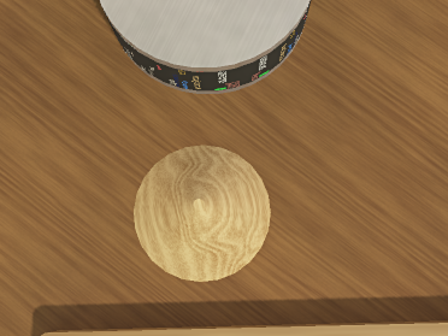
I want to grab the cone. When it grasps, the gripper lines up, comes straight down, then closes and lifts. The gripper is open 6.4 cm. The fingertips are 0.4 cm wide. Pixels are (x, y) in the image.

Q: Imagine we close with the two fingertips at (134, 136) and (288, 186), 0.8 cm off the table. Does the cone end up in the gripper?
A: No.
